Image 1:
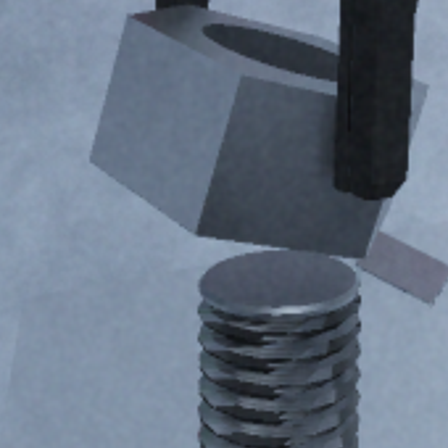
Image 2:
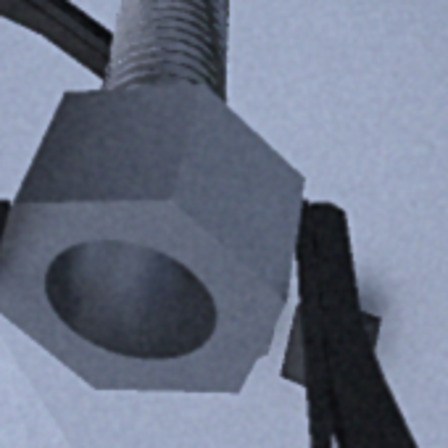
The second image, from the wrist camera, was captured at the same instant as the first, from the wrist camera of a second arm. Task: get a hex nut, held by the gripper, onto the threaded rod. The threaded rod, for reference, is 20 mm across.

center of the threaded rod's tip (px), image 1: [280, 276]
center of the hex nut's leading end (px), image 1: [247, 189]
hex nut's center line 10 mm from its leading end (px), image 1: [271, 110]
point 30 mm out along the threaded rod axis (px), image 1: [282, 26]
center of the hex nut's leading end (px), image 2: [167, 180]
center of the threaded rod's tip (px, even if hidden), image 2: [156, 149]
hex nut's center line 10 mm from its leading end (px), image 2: [146, 247]
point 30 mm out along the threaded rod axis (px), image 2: [134, 320]
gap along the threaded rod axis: 10.7 mm
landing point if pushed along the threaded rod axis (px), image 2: [172, 129]
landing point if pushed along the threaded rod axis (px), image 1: [247, 276]
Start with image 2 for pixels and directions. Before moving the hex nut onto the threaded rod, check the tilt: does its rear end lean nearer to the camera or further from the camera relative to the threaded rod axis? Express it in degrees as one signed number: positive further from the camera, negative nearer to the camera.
13
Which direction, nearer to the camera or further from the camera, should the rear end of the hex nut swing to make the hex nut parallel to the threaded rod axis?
nearer
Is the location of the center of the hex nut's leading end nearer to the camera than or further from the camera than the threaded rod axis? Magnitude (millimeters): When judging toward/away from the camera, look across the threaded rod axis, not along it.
3.4 mm nearer
